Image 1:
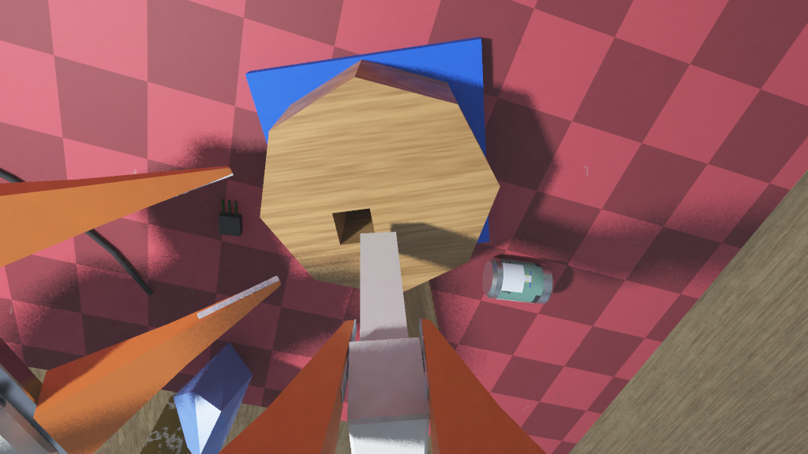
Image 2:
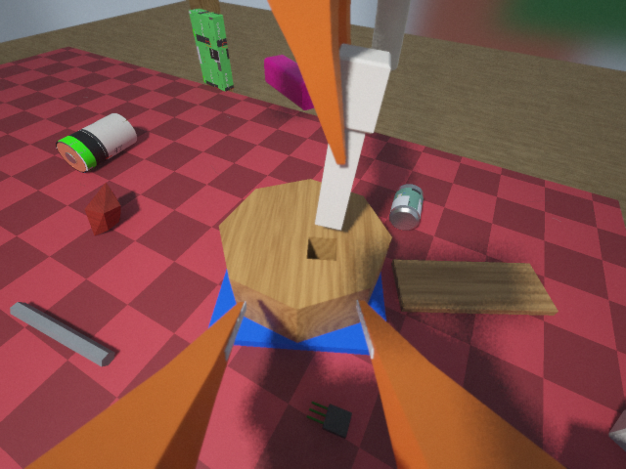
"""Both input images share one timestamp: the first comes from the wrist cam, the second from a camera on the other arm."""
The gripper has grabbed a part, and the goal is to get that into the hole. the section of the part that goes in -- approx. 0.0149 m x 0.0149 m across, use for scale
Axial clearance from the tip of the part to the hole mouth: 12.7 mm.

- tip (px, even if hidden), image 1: [378, 245]
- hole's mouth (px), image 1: [354, 227]
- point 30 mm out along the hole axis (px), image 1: [348, 266]
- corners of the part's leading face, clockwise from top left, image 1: [362, 233], [393, 232], [393, 256], [364, 257]
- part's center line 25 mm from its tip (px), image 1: [380, 285]
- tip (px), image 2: [329, 220]
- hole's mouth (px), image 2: [322, 248]
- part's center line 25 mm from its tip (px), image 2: [337, 184]
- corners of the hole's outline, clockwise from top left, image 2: [308, 236], [336, 238], [336, 260], [306, 258]
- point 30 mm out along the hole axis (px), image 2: [325, 210]
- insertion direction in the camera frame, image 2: [-0.03, 0.68, 0.73]
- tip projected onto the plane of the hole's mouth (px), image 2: [327, 235]
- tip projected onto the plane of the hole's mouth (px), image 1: [379, 230]
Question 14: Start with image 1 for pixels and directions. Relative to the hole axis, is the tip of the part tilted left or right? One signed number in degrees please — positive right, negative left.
-4
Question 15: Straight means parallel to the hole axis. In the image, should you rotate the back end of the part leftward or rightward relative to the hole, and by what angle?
Leftward, 4°
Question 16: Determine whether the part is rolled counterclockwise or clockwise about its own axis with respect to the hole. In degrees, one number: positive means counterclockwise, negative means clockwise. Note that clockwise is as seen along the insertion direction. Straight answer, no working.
-8
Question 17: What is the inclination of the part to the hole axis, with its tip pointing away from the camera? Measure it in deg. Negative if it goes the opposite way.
-4
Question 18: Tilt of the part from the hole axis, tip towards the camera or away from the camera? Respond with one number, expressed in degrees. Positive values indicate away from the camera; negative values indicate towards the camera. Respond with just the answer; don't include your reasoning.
-4
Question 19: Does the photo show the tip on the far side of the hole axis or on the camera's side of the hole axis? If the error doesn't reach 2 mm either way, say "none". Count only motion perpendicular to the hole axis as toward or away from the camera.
none
